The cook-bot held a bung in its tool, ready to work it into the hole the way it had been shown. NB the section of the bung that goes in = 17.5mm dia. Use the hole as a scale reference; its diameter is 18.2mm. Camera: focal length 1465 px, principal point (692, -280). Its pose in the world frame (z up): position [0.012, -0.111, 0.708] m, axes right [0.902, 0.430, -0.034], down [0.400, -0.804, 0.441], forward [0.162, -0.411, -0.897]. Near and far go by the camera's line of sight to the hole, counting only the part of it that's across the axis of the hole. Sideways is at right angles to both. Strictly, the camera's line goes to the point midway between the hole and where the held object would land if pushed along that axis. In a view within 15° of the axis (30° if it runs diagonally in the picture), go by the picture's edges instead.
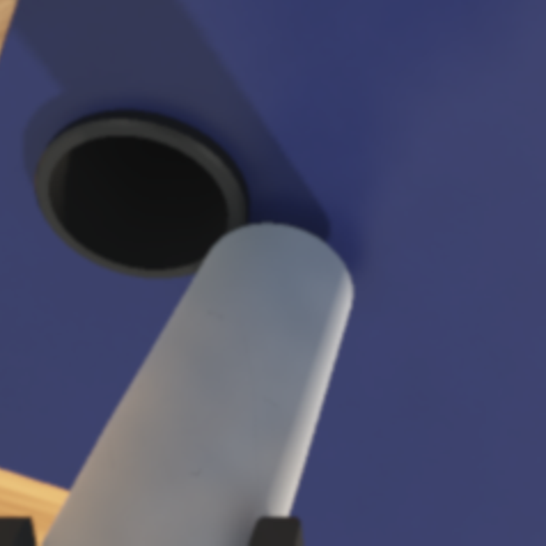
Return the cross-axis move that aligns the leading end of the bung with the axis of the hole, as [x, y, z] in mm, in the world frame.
[-16.0, 3.1, 0.0]
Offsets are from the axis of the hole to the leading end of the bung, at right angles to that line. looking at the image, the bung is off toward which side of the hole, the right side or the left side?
the right side
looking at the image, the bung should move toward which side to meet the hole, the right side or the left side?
the left side
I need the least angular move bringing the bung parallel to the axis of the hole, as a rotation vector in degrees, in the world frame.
[5, 3, 0]
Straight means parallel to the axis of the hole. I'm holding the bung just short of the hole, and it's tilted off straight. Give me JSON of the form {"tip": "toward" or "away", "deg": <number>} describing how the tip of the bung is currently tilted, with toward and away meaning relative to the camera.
{"tip": "away", "deg": 4.9}
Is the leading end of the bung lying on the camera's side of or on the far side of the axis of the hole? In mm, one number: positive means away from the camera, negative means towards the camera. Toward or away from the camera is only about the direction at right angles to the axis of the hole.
3.2
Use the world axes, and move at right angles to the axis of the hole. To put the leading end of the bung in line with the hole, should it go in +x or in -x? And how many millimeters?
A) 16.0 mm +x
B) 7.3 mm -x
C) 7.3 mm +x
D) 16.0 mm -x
D
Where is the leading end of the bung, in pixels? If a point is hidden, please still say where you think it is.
(277, 285)
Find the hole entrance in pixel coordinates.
(138, 204)
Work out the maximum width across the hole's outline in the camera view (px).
185 px
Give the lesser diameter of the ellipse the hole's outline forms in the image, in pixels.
129 px
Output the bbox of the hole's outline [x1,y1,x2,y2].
[48, 135, 228, 270]
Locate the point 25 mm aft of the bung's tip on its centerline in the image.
(188, 490)
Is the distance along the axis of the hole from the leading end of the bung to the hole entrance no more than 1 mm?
Yes
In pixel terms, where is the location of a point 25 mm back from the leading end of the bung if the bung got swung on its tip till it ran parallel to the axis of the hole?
(195, 510)
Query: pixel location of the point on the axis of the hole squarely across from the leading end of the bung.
(135, 211)
